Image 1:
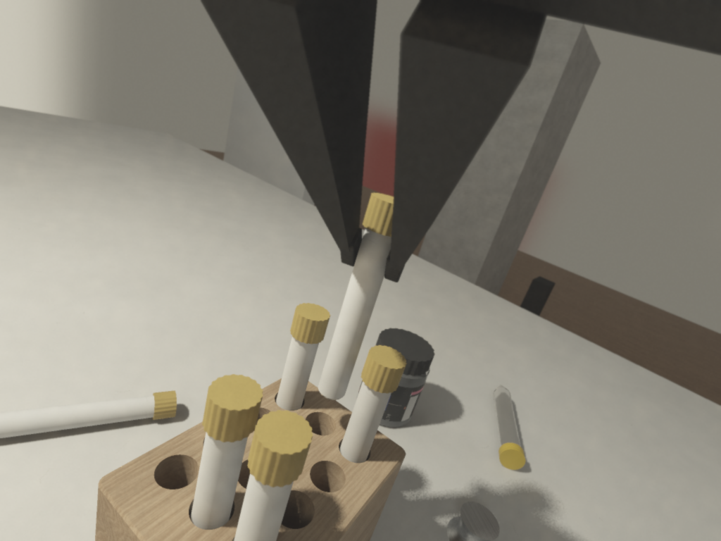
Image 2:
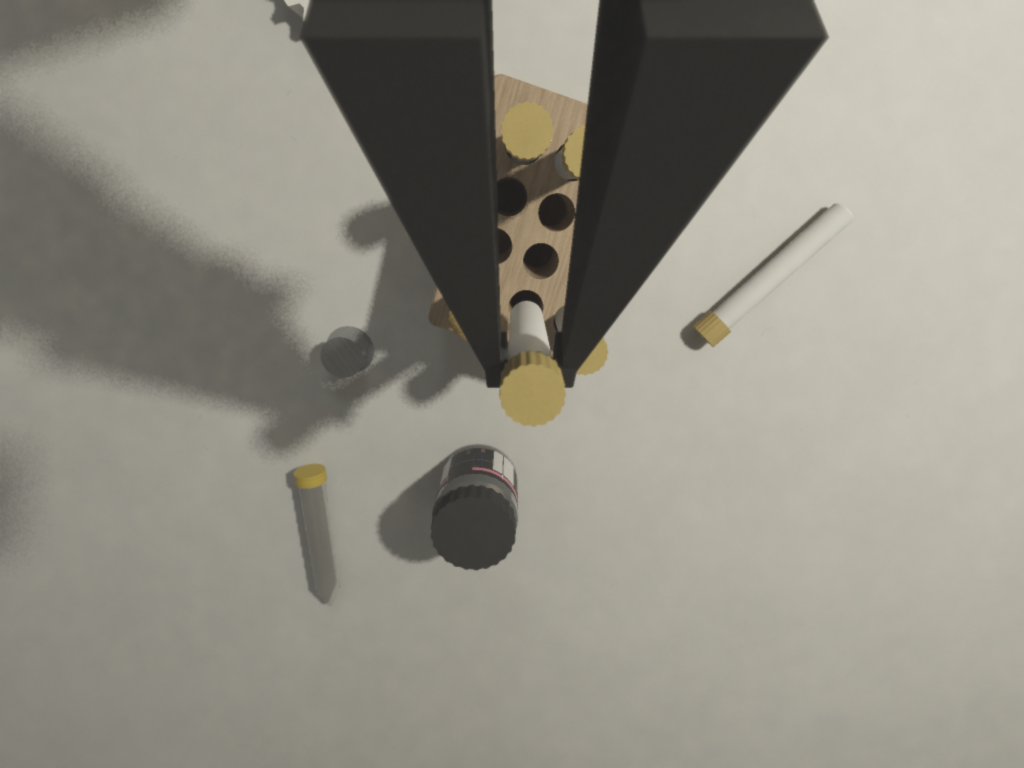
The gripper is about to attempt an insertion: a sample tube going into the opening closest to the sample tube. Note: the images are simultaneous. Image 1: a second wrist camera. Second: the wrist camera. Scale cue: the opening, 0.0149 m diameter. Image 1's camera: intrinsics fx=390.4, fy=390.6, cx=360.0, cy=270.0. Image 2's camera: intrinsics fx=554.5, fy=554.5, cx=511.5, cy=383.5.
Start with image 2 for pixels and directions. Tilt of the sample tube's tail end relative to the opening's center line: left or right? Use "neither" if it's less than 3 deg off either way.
neither
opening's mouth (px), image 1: (320, 423)
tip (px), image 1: (331, 391)
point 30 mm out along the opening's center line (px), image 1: (336, 371)
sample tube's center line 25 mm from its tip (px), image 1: (345, 345)
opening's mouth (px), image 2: (526, 307)
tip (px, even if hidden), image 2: (526, 316)
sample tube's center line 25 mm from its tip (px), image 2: (527, 331)
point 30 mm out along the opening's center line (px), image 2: (527, 322)
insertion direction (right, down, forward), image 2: [0.00, -0.33, 0.95]
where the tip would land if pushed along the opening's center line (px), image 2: (525, 307)
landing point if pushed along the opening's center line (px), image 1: (321, 423)
